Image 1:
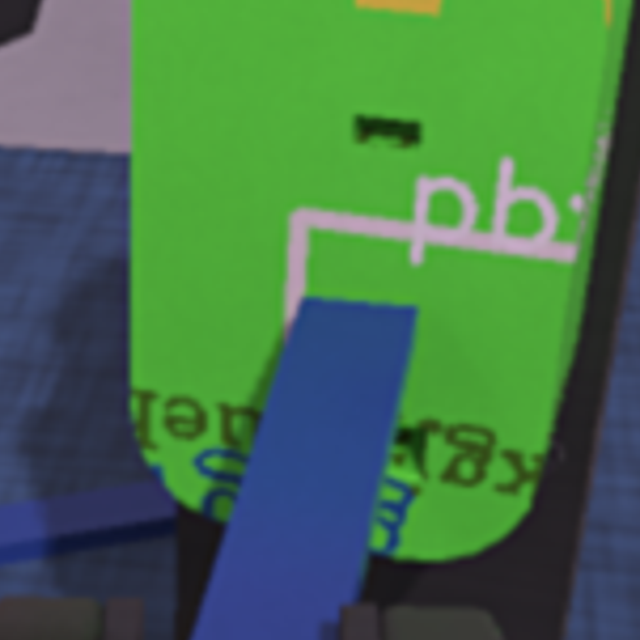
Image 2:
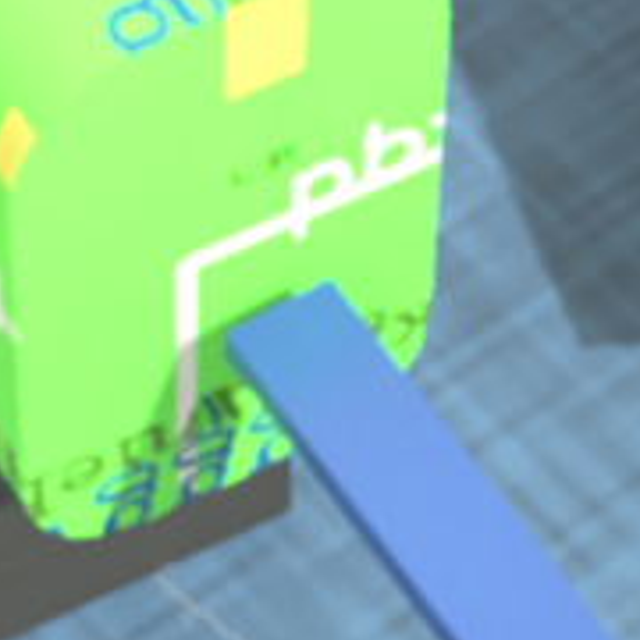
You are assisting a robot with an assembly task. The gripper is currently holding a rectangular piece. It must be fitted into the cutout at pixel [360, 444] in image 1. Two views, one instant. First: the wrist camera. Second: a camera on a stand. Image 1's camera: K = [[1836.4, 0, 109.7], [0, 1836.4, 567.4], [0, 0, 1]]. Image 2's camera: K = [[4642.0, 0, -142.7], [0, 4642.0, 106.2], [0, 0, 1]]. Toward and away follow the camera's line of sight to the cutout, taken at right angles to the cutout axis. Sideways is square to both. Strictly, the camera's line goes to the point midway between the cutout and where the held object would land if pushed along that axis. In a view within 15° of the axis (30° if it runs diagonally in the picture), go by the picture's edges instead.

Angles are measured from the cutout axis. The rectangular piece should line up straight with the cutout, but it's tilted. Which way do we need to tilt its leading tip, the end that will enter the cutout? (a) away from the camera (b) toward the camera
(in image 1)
a
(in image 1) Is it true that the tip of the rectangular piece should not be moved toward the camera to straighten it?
Yes
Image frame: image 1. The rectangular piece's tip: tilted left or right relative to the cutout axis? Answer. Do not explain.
left
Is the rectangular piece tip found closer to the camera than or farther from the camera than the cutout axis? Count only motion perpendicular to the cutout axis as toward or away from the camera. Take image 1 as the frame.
closer
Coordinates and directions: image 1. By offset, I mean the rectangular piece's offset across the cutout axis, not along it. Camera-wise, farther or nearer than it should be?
Nearer
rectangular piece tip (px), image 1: [358, 318]
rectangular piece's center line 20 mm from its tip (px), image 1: [315, 480]
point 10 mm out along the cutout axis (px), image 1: [332, 509]
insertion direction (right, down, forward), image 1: [0.32, -0.55, 0.77]
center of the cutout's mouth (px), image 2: [259, 389]
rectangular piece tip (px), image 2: [277, 317]
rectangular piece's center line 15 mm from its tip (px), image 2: [399, 475]
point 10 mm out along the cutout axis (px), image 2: [328, 489]
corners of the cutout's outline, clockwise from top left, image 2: [198, 399], [320, 345], [318, 380], [198, 434]
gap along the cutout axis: 3.0 mm
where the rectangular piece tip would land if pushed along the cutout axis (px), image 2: [256, 287]
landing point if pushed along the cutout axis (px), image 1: [366, 301]
